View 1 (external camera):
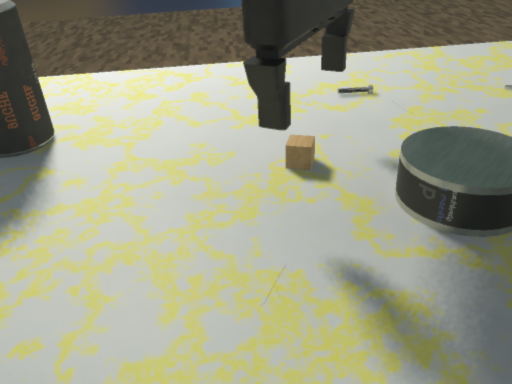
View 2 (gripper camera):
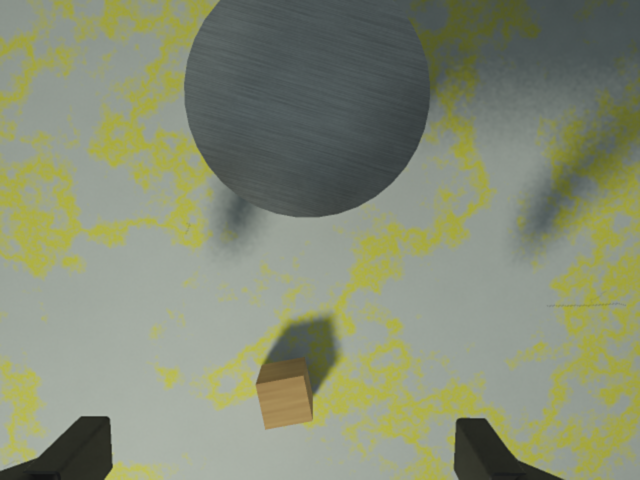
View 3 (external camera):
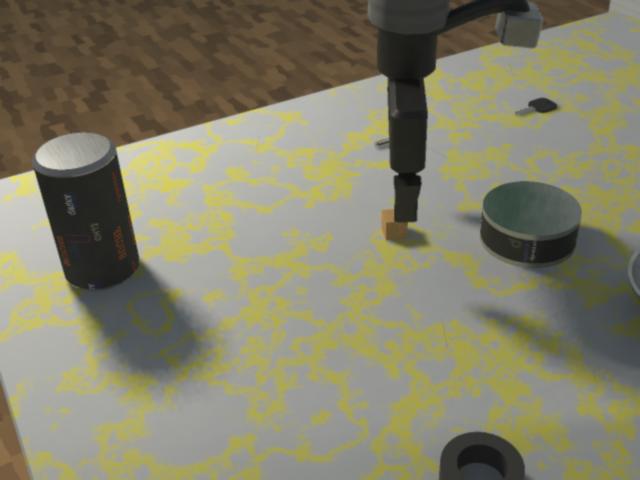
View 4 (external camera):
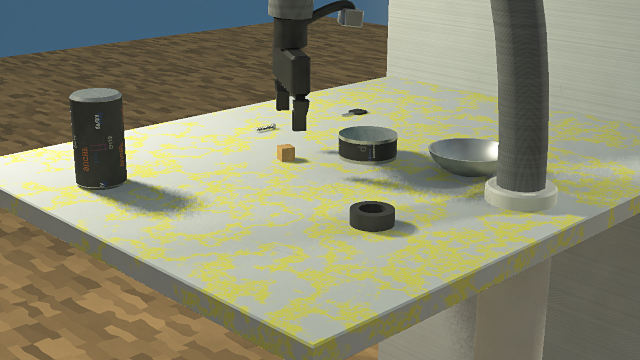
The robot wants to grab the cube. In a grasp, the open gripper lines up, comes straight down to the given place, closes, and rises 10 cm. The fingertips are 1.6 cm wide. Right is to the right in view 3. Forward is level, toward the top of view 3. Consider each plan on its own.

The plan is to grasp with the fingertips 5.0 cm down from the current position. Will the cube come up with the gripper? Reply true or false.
true

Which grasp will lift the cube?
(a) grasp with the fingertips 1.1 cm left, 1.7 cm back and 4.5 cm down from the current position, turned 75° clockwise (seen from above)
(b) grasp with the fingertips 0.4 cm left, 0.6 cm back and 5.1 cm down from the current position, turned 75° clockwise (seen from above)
(b)

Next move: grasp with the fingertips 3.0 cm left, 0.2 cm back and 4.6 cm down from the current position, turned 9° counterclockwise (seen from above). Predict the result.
The fingers miss it, and close on air.

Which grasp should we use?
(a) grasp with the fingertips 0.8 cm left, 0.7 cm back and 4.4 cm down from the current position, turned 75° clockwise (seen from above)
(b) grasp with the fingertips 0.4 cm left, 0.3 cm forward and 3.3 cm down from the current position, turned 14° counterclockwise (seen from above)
(a)

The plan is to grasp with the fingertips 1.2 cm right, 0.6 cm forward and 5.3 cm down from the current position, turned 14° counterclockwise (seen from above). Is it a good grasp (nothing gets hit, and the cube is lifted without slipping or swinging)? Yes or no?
No

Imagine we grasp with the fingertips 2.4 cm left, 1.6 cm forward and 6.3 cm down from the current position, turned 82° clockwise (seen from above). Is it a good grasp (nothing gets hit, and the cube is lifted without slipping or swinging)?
No

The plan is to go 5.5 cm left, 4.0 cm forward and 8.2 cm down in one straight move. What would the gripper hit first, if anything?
The table

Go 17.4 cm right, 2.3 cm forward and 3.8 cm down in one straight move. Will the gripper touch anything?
Yes.
